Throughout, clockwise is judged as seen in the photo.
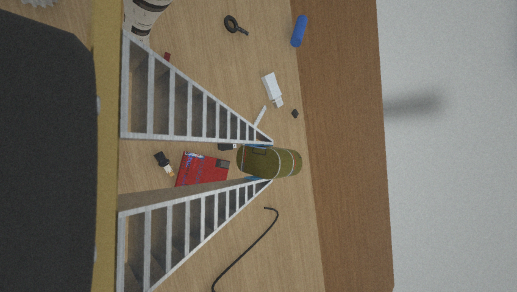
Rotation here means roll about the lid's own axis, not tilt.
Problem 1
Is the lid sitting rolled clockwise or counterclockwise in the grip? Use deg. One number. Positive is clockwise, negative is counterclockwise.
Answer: 6
